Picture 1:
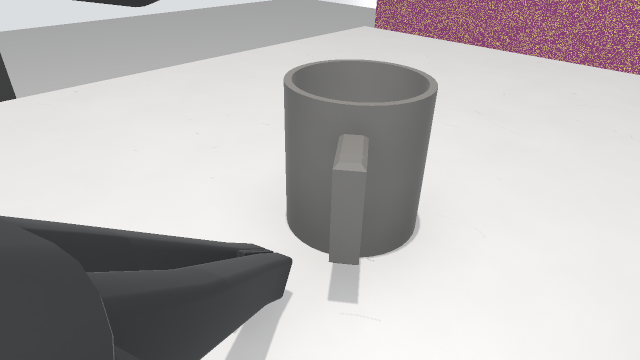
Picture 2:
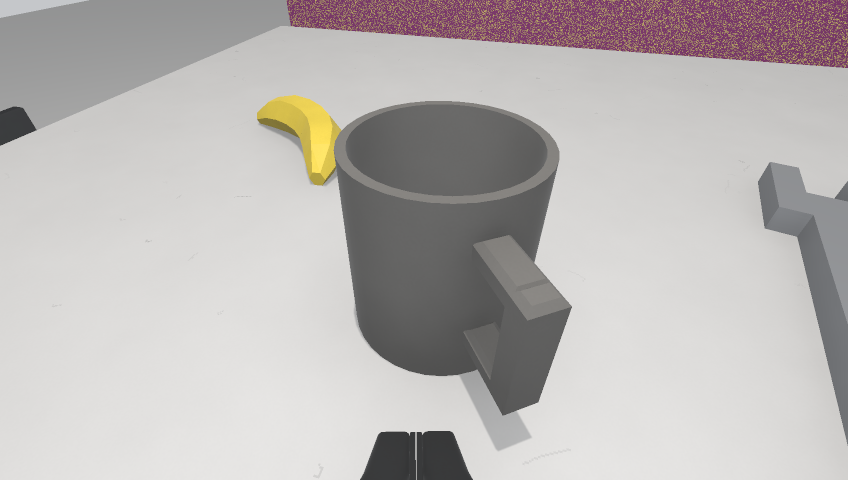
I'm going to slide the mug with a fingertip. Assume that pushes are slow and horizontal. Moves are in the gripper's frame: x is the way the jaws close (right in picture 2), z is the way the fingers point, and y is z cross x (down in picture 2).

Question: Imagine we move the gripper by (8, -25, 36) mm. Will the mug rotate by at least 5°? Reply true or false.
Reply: false
